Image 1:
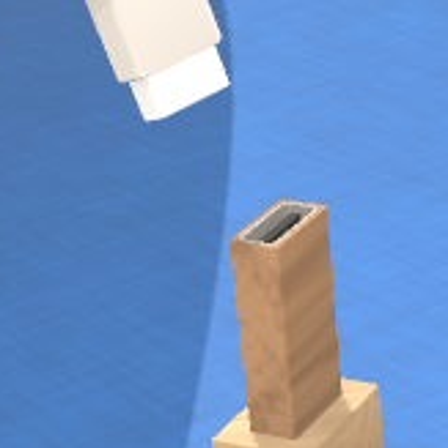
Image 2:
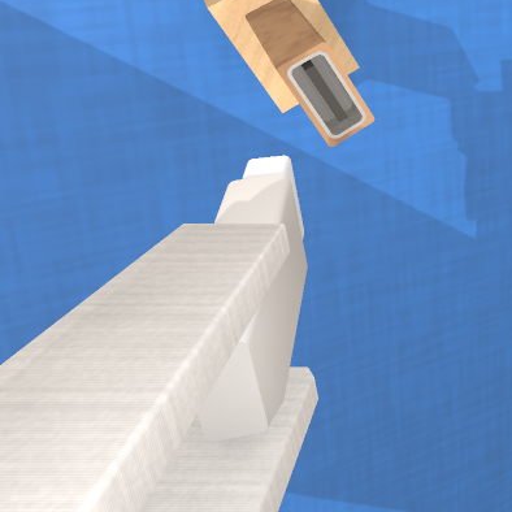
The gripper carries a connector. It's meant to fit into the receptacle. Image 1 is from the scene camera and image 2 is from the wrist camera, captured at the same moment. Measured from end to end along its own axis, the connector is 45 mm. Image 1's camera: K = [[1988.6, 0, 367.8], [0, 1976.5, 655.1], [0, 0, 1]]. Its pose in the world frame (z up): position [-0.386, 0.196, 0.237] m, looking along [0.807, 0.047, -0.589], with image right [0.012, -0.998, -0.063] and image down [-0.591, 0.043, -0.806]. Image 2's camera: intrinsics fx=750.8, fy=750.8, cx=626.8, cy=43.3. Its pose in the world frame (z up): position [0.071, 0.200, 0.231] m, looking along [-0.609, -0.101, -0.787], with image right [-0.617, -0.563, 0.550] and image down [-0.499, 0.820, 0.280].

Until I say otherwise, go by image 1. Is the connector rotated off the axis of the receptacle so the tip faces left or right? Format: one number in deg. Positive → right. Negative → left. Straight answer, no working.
15

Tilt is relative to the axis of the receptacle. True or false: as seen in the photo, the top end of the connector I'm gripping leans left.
True

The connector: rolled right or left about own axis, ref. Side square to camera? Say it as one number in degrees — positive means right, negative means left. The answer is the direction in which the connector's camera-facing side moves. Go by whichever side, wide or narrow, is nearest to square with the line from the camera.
32

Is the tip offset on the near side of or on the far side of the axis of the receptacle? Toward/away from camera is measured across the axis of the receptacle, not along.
far side

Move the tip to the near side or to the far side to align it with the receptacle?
near side

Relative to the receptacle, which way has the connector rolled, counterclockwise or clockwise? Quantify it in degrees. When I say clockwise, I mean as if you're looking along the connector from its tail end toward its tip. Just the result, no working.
21° clockwise

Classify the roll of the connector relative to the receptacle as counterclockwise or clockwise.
clockwise

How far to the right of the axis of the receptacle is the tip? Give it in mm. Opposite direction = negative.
-16

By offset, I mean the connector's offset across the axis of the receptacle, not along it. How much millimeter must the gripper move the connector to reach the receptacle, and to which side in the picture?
16 mm to the right

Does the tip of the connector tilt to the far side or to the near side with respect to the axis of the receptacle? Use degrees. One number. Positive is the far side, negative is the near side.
-12

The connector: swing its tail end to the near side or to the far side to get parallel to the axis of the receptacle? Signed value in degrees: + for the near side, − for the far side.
12
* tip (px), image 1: (187, 103)
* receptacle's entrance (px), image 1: (278, 223)
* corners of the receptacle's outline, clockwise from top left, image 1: (240, 239), (284, 203), (315, 208), (272, 244)
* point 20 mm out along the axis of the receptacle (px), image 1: (270, 132)
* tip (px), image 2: (277, 198)
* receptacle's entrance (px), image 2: (328, 95)
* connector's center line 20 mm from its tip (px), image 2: (258, 269)
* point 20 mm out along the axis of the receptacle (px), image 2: (351, 128)
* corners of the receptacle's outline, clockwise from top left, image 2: (289, 71), (321, 52), (364, 118), (334, 137)
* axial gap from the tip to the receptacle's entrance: 25 mm
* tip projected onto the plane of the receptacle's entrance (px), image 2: (255, 147)
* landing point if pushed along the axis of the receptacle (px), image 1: (201, 215)
